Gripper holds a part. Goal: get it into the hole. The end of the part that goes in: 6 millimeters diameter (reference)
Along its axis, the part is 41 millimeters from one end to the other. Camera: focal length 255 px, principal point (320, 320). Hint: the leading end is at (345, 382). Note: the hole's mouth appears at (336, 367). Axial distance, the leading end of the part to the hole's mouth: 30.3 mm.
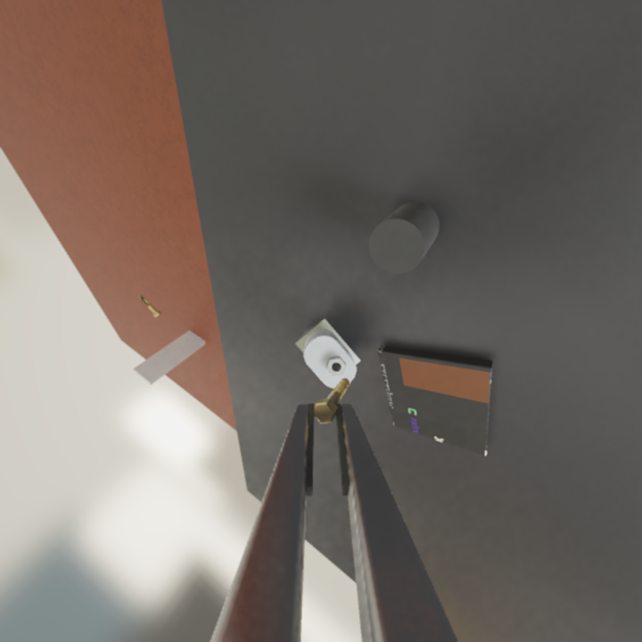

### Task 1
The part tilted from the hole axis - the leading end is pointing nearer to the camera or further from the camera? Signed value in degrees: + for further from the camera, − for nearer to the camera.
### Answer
7
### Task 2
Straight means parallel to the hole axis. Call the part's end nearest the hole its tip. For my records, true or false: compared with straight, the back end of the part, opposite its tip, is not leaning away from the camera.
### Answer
True
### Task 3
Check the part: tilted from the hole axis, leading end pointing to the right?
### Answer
yes
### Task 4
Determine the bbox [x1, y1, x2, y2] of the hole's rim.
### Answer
[331, 362, 341, 371]
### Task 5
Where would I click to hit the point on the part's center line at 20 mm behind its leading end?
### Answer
(336, 395)
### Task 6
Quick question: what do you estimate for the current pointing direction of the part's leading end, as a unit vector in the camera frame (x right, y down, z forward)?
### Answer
[0.33, -0.11, 0.94]
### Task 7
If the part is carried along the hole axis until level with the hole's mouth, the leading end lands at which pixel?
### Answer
(340, 366)
